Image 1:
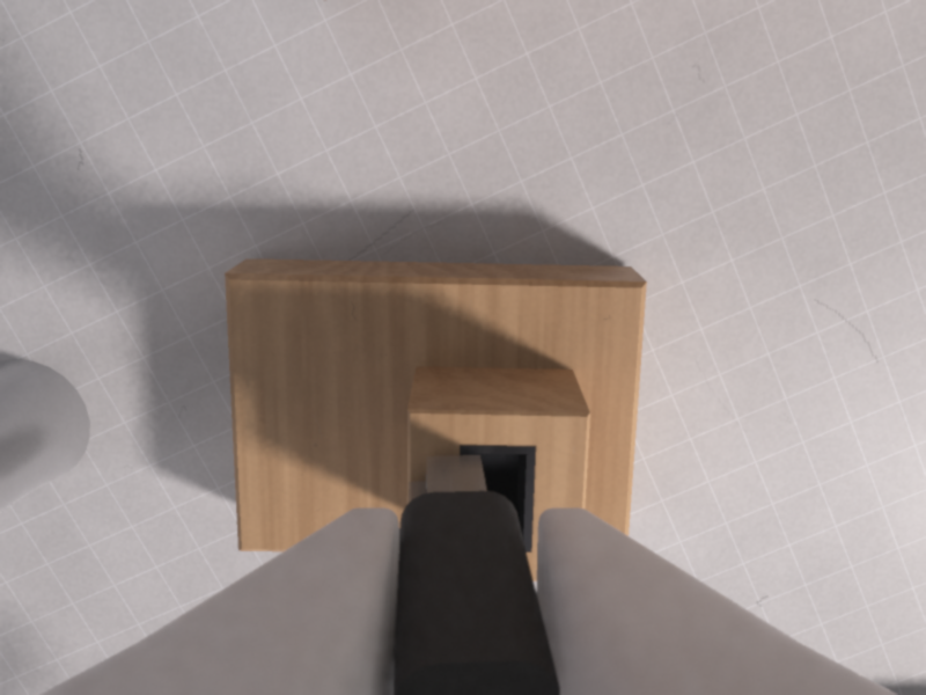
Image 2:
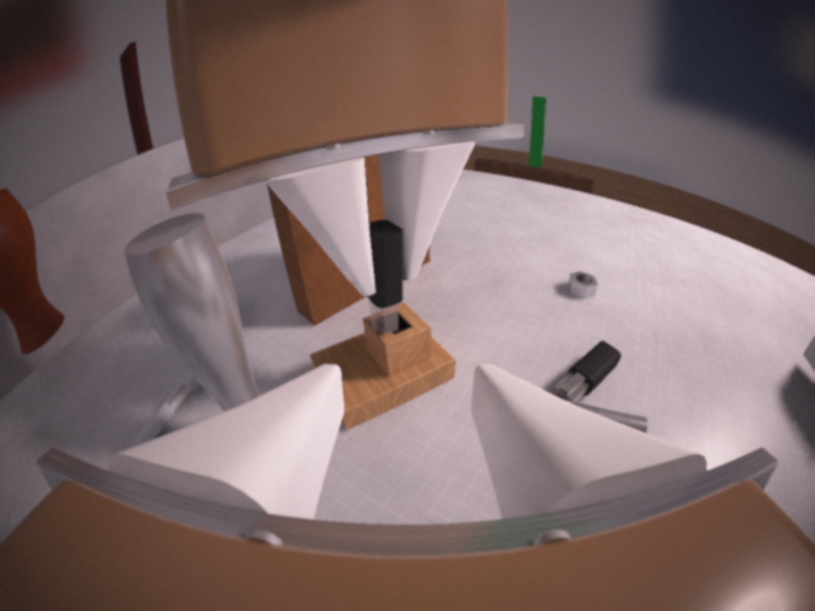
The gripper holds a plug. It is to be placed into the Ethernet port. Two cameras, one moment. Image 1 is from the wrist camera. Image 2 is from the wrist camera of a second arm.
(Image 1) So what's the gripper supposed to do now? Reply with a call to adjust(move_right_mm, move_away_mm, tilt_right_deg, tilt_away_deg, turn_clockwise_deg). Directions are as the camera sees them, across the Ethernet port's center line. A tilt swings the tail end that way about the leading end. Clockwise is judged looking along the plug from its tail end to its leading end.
adjust(5.4, 0.3, -3, 0, 1)
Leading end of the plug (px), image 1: (453, 498)
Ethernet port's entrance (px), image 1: (496, 499)
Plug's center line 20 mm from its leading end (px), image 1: (461, 579)
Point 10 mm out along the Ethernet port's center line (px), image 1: (499, 535)
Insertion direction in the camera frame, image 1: [0.00, -0.25, 0.97]
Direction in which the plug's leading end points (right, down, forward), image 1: [-0.06, -0.26, 0.96]
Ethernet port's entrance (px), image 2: (395, 322)
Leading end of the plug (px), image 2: (384, 325)
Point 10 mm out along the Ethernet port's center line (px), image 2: (394, 304)
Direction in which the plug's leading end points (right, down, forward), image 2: [-0.01, 0.82, 0.57]
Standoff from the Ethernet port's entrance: 0 mm
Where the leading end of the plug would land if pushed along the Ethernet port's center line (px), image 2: (384, 326)
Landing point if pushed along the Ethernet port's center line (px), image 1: (453, 497)
